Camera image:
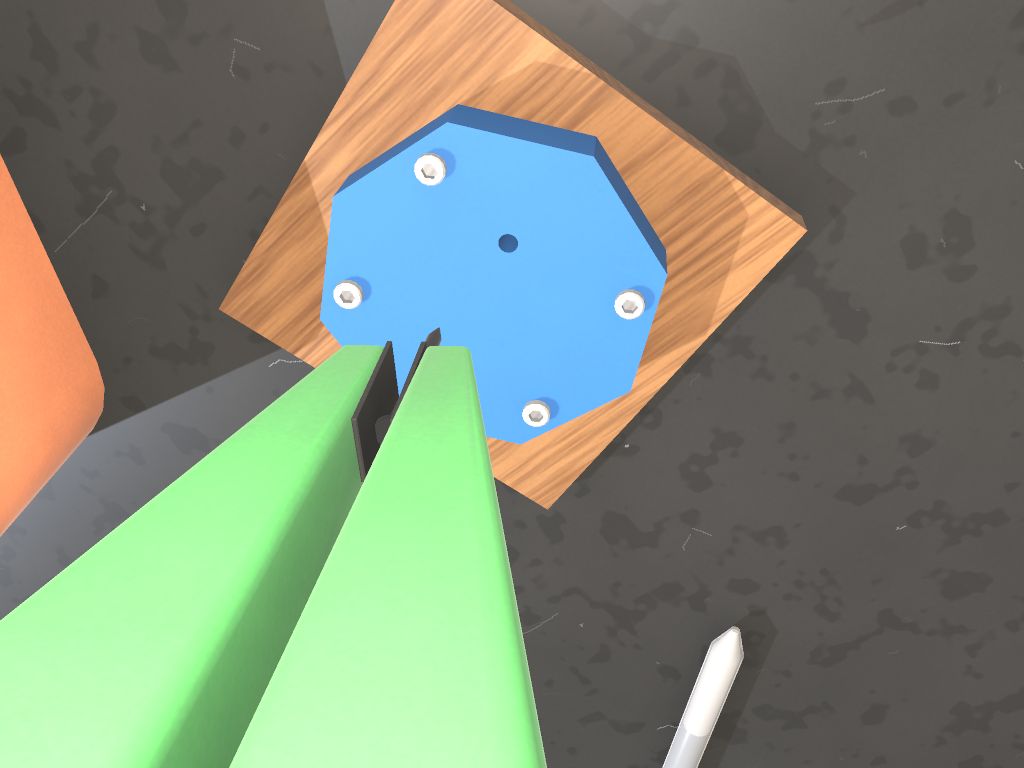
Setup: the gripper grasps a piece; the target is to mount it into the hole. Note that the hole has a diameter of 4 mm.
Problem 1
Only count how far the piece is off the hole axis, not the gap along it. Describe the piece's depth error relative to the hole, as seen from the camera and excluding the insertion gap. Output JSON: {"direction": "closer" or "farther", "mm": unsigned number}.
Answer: {"direction": "farther", "mm": 3}
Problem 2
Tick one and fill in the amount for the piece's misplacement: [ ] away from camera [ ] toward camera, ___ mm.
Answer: Away from camera, 3 mm
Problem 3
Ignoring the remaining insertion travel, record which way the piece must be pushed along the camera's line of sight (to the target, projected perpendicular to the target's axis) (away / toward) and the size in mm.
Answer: Toward, 3 mm
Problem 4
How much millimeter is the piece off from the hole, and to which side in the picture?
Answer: 7 mm to the left
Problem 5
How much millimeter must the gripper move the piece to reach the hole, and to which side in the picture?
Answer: 7 mm to the right
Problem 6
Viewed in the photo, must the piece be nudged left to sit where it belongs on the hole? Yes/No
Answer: No
